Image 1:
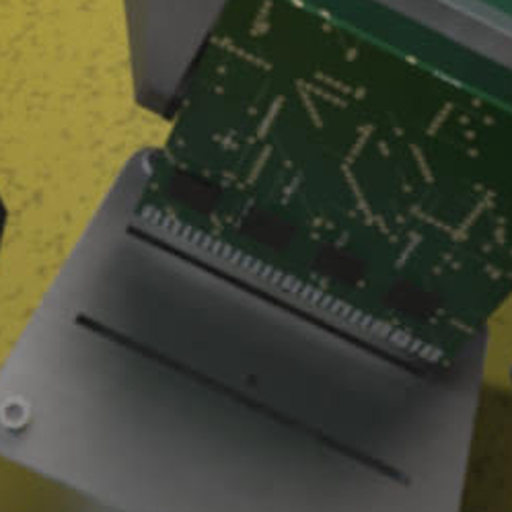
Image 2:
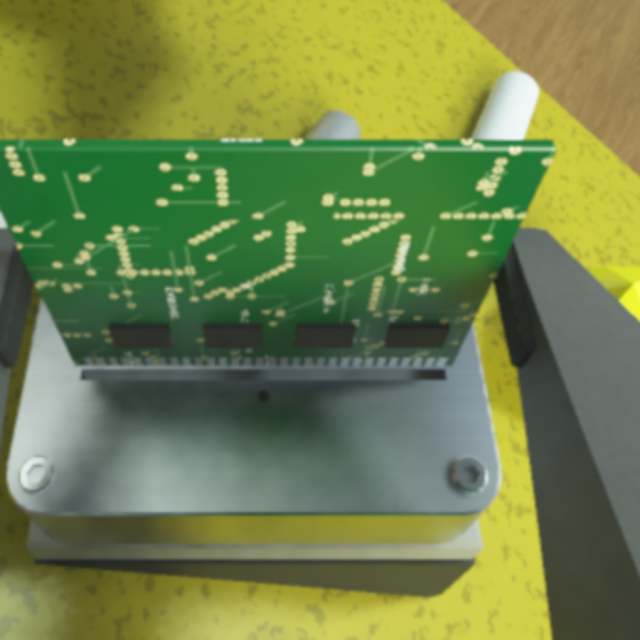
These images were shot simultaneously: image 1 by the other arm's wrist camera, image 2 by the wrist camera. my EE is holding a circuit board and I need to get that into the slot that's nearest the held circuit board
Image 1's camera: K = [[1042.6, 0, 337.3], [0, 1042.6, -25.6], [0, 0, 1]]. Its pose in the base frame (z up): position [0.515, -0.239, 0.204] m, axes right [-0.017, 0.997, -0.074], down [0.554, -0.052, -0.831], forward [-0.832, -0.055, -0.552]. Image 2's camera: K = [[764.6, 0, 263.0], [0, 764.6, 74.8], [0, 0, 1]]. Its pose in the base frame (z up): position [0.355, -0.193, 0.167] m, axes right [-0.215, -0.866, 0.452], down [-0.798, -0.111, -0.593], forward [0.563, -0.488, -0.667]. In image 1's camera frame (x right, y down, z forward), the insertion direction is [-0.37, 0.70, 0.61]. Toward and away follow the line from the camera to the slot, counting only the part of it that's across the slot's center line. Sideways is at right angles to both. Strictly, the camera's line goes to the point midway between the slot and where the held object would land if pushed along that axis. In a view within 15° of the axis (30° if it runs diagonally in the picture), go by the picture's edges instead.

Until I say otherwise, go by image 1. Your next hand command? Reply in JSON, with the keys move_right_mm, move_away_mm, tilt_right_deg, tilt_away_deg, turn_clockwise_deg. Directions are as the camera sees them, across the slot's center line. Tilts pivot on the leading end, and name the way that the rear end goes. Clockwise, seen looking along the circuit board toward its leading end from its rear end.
{"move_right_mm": 0.0, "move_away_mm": 0.0, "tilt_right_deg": 0, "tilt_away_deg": 0, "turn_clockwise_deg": 0}

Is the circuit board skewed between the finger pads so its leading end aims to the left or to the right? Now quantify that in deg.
0 degrees

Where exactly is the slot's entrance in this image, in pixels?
x=280, y=303

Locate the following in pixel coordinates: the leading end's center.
x=290, y=287

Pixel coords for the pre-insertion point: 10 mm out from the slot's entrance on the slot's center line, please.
x=298, y=275

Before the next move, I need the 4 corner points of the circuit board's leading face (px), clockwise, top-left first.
x=142, y=210, x=440, y=357, x=438, y=365, x=138, y=216

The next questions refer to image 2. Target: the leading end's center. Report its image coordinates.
x=263, y=361

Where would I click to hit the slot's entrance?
x=263, y=374

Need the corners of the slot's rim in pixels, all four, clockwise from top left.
x=86, y=368, x=440, y=368, x=442, y=380, x=84, y=380

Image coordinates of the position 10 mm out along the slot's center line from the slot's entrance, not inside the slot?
x=263, y=351

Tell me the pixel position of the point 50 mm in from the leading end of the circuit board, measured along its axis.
x=263, y=199

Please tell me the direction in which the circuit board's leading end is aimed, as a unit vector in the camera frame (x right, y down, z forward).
[0.00, 0.66, 0.75]

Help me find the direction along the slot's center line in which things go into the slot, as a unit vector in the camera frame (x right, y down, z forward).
[0.00, 0.66, 0.75]

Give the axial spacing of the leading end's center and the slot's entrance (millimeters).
5.7 mm

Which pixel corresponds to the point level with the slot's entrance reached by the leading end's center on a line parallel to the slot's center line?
x=263, y=374

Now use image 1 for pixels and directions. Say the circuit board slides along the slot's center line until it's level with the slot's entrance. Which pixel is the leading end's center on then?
x=279, y=303
